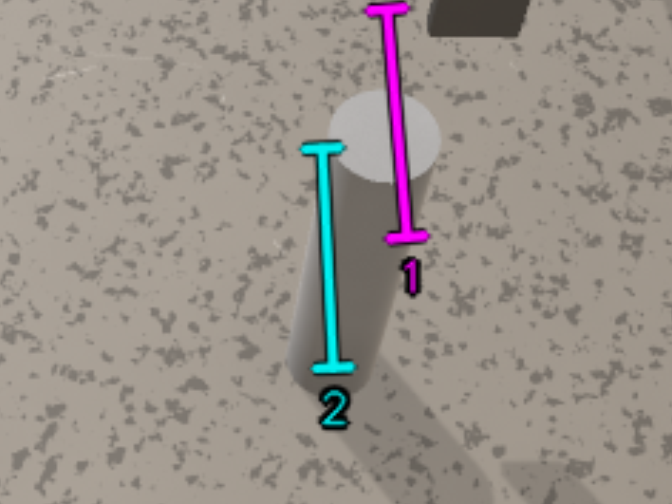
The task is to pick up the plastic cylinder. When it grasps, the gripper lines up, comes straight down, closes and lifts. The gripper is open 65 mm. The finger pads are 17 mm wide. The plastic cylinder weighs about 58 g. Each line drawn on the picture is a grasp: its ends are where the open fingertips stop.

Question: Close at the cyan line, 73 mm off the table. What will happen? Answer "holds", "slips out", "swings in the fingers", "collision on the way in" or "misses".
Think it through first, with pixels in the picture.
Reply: Open fingertips: (322, 148) and (333, 367)
Way in: clear.
The fingers overlap it by 45 mm from their tips.
Width at the pads: 27 mm
Once gripped, the pads press on it about 10° from head-on.
Weight: about 58 g
Center of mass: (354, 259), 8 mm horizontally from the middle of where it's gripped
The pads can hold that.
Answer: holds
